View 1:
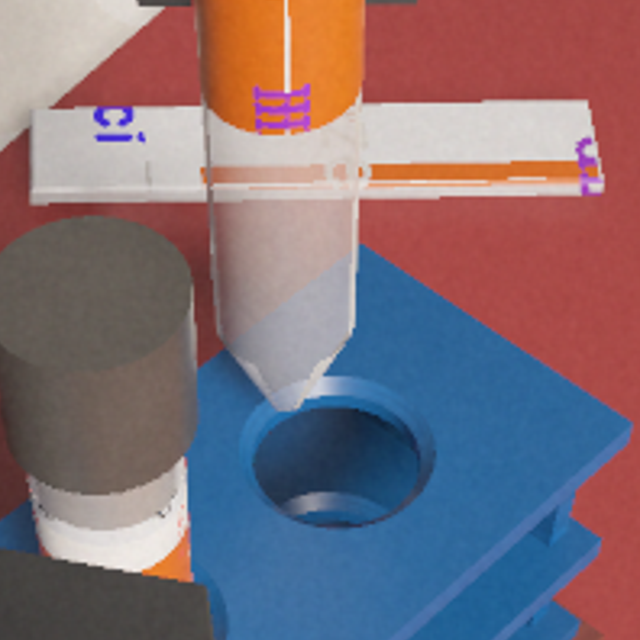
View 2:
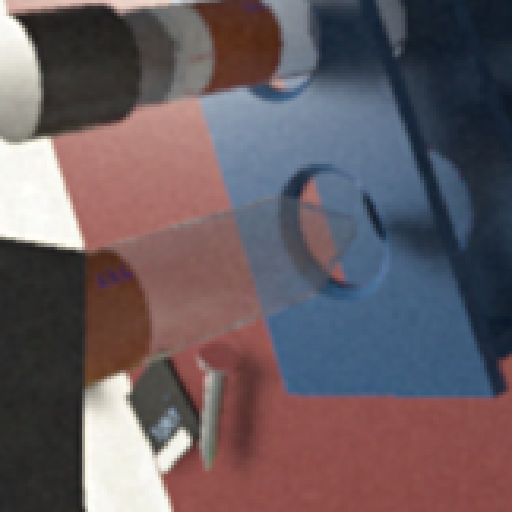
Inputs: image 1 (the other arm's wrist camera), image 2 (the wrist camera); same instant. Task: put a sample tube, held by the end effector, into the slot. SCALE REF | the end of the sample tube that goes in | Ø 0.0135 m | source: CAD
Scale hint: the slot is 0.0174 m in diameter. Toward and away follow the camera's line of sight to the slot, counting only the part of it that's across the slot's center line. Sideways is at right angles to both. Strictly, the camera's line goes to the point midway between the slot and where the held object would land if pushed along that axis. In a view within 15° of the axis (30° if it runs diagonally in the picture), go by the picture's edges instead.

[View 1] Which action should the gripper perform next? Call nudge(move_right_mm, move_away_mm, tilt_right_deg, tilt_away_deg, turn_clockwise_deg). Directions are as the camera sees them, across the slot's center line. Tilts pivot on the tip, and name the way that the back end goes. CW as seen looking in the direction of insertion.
nudge(5.4, -3.8, 1, 0, 0)
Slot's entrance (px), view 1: (336, 450)
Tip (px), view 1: (286, 399)
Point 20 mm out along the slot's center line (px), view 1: (344, 316)
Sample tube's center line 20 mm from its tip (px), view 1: (283, 259)
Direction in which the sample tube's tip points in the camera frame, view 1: [0.08, 0.55, 0.83]
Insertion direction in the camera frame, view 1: [0.06, 0.54, 0.84]
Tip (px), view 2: (347, 226)
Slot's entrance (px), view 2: (330, 232)
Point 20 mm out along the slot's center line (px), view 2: (231, 268)
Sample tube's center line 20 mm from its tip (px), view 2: (245, 262)
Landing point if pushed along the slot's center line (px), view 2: (362, 221)
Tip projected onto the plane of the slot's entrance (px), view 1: (285, 420)
